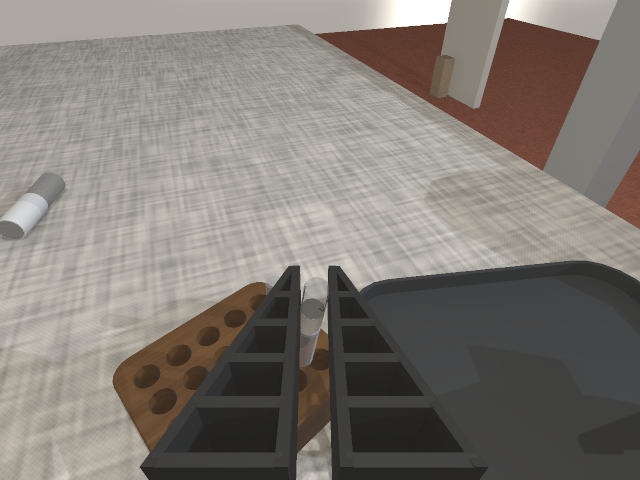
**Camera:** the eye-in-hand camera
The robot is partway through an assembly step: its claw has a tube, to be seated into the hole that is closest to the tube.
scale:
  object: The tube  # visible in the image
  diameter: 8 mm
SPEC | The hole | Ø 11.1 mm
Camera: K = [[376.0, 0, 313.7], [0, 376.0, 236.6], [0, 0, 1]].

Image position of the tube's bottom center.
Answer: (302, 357)
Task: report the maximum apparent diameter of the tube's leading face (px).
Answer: 18 px
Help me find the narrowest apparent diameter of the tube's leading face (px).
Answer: 17 px
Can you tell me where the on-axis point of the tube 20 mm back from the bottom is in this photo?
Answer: (307, 332)
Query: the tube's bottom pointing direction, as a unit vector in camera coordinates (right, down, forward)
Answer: [-0.12, 0.68, 0.72]
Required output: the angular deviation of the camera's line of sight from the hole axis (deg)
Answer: 30°
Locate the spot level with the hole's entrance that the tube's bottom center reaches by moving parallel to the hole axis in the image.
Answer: (303, 380)
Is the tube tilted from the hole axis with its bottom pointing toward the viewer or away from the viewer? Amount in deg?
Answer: away, 8°
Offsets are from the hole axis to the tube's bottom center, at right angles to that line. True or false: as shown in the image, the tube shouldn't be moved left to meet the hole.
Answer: False
